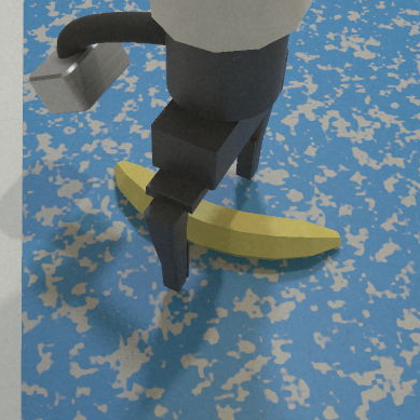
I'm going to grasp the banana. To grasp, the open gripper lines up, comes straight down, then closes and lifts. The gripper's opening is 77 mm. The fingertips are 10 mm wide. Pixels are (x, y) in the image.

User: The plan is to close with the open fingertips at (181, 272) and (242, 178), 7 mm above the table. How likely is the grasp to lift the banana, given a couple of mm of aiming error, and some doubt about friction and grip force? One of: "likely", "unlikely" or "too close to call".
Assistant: likely
